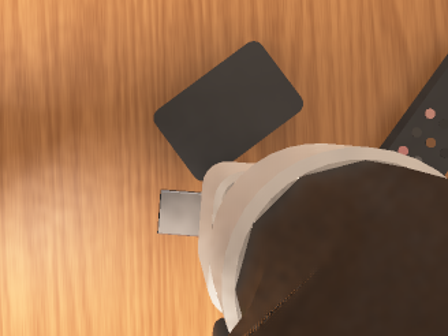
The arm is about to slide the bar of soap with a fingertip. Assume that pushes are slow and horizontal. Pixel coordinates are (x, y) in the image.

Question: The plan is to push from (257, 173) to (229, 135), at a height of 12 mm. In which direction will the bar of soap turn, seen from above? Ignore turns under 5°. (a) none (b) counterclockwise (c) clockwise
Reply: c
